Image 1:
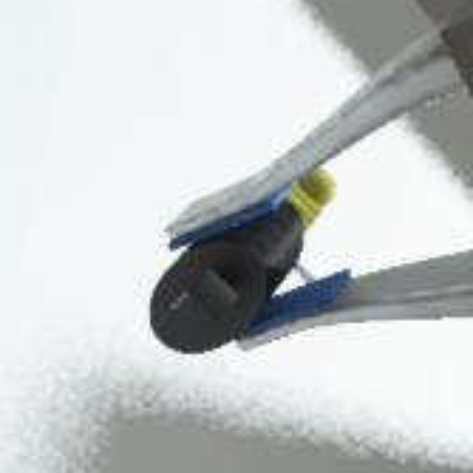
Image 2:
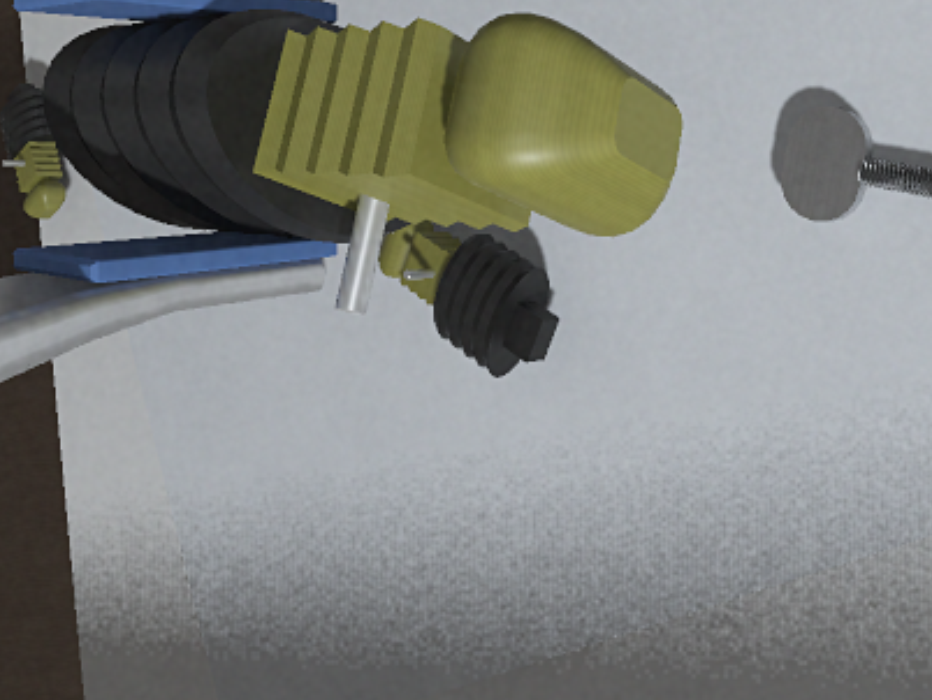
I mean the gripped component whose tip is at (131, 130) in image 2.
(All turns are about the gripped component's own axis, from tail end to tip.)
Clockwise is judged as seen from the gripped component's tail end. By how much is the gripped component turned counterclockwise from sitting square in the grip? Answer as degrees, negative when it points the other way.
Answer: -18
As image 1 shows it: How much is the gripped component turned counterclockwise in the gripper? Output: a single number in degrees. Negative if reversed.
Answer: +18
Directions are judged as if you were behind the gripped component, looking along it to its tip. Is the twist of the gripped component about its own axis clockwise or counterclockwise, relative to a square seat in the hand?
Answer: Clockwise
